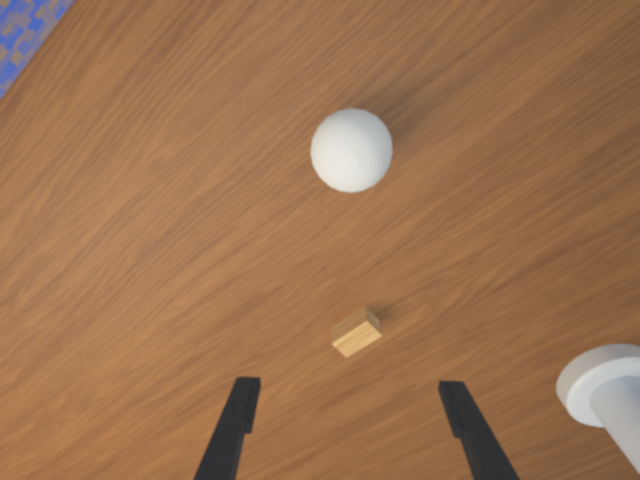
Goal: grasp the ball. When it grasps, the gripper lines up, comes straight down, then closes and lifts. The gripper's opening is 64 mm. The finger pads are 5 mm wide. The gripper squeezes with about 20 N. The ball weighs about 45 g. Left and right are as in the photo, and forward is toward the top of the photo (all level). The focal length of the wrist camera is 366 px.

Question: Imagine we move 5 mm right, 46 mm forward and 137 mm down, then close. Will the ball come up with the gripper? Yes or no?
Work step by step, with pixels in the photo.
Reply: Open fingertips: [297, 160] and [397, 162]
Their height above the table: 31 mm
Way in: clear.
The fingers overlap it by 21 mm from their tips.
Width at the pads: 48 mm
Once gripped, the pads press on it about 15° from head-on.
Weight: about 45 g
Center of mass: [351, 151], 6 mm horizontally from the middle of where it's gripped
The pads can hold that.
Answer: Yes

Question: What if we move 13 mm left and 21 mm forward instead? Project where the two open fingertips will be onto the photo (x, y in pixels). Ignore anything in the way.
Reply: [217, 335] and [407, 339]

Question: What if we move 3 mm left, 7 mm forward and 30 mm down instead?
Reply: [264, 314] and [414, 317]
